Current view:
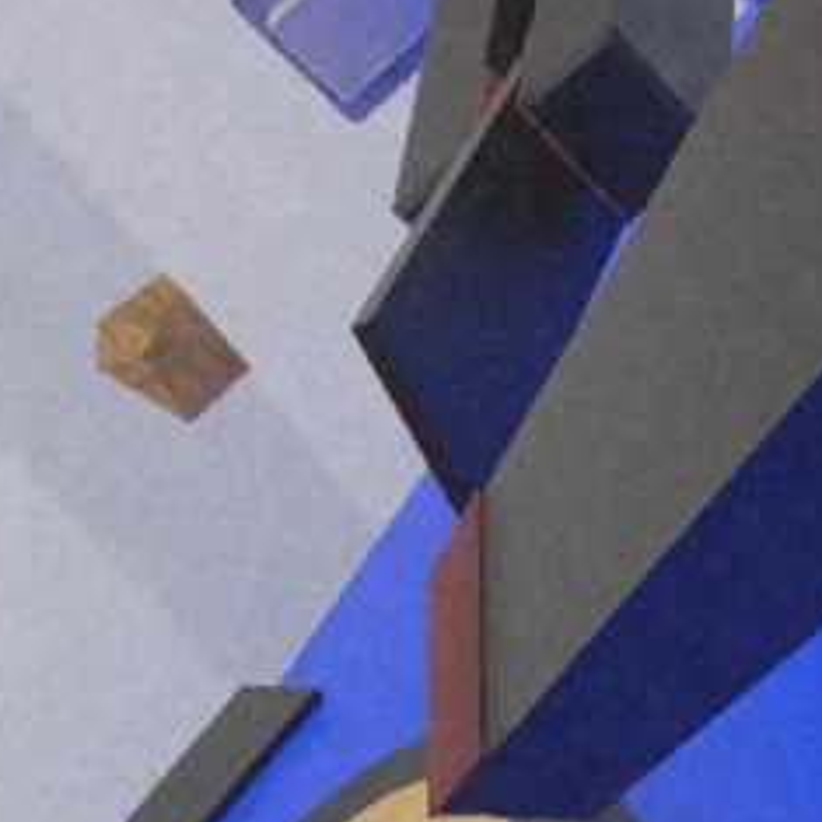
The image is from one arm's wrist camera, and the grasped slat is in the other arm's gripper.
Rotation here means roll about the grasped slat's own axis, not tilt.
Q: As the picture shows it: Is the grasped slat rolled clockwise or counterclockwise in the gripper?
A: Clockwise
